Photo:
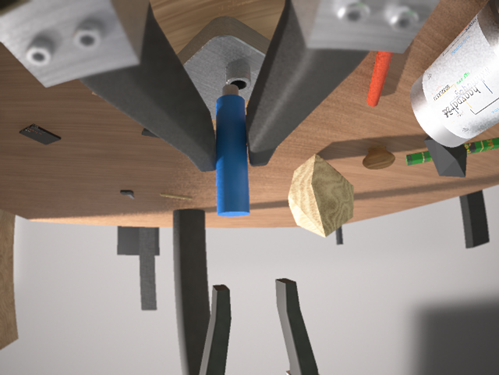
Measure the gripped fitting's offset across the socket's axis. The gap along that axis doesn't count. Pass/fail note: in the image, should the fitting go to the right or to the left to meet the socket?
To the right
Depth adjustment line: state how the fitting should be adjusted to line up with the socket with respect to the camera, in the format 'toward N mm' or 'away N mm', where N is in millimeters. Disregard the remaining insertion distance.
away 6.2 mm
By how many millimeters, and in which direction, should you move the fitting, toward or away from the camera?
6.2 mm away from the camera
